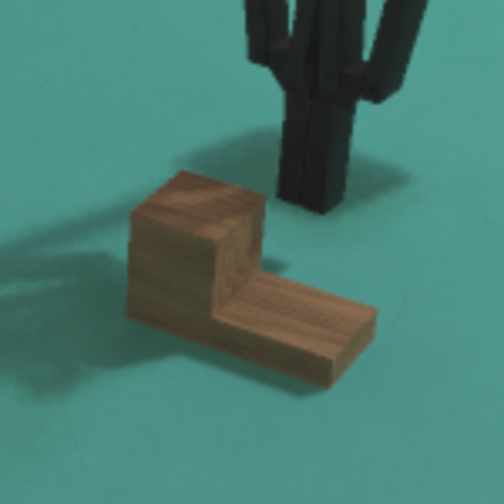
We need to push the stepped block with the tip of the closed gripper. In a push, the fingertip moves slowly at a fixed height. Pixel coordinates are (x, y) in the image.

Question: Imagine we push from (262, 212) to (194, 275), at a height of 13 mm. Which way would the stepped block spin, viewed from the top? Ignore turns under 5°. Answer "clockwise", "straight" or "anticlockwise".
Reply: anticlockwise
